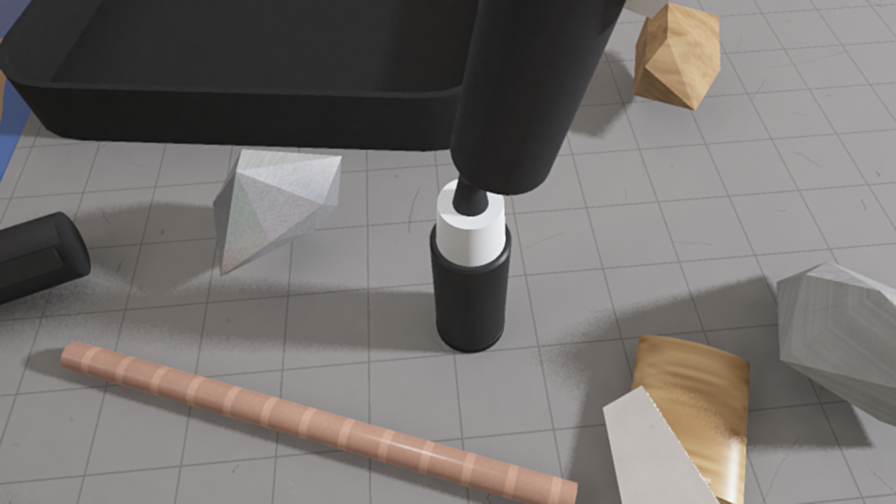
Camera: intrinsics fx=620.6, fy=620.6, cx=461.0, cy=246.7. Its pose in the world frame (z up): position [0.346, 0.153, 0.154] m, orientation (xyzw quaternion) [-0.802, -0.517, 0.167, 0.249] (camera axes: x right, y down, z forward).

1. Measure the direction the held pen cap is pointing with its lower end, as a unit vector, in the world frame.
[-0.14, -0.11, -0.98]
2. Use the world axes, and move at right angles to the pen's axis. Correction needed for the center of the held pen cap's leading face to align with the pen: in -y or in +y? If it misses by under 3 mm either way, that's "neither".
-y
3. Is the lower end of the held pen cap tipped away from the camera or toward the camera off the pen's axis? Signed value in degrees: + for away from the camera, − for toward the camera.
5
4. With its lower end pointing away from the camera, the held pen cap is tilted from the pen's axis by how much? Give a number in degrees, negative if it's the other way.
5
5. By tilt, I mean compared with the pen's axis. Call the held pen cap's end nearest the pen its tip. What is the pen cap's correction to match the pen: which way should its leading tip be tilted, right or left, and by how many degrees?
Right, 9 degrees
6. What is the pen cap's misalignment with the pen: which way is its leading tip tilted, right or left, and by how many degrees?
Left, 9 degrees
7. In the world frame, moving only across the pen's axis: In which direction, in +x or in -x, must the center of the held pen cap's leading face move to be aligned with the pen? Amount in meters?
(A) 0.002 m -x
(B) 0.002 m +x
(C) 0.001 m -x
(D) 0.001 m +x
A
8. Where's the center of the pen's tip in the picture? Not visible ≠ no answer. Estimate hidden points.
(470, 175)
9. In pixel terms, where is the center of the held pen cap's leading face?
(501, 153)
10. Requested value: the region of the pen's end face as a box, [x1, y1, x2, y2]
[458, 166, 482, 184]
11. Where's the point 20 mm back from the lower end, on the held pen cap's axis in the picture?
(525, 77)
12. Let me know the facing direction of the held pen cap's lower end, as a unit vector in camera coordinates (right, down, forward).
[-0.15, 0.49, 0.86]
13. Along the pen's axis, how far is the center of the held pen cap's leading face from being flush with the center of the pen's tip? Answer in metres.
0.006 m
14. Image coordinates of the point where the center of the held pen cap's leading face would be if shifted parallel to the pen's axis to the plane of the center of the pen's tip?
(499, 173)
